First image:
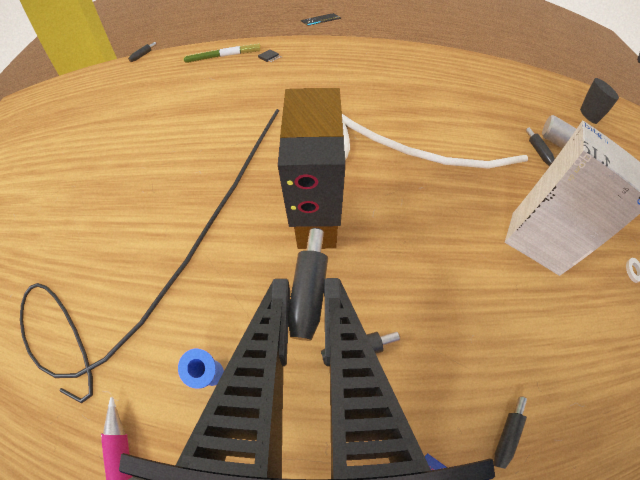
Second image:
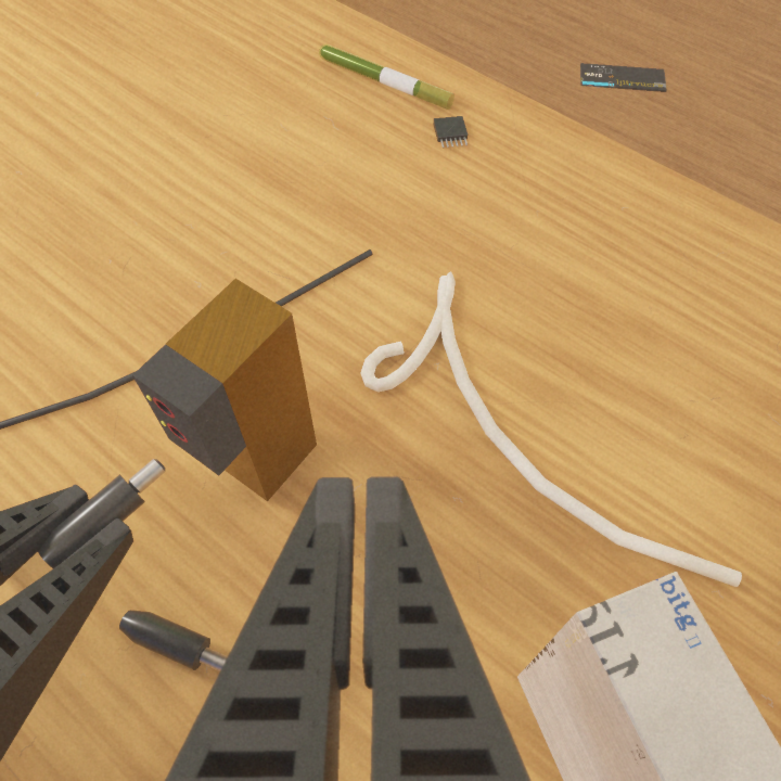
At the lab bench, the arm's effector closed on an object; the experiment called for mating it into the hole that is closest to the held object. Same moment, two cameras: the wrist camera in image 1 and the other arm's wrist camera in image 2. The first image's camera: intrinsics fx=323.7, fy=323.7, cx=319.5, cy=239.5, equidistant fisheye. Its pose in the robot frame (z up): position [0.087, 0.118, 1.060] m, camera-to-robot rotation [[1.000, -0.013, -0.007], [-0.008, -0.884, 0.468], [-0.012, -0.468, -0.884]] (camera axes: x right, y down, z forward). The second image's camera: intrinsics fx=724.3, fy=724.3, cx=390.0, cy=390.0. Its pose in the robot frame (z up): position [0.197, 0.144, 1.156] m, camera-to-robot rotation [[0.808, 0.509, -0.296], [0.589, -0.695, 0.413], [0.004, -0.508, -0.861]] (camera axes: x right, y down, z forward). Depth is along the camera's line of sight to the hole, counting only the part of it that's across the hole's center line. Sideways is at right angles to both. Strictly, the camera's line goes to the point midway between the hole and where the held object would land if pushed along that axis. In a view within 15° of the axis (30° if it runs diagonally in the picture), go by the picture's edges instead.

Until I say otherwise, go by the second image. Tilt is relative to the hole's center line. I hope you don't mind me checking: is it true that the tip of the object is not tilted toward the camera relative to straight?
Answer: No
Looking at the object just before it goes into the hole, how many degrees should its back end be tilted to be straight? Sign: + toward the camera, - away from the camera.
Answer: +7°
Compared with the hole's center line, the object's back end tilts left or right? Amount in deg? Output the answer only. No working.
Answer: left, 5°
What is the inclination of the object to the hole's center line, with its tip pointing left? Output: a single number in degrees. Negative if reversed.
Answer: -5
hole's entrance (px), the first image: [308, 207]
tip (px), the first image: [316, 230]
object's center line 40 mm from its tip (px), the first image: [301, 334]
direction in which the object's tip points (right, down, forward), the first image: [0.13, -0.90, 0.41]
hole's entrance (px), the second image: [177, 432]
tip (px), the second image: [161, 463]
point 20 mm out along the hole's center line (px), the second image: [130, 480]
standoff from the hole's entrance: 10.5 mm
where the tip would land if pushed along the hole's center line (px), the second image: [185, 438]
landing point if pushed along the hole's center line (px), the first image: [316, 207]
